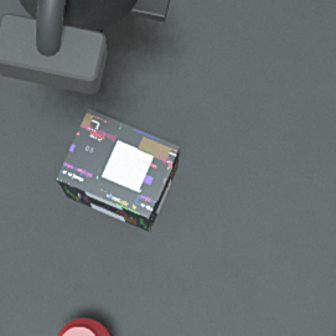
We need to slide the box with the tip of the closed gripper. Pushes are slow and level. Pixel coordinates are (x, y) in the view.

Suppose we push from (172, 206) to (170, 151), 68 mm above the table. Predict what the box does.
It slides, and turns counterclockwise by about 15° (seen from above).
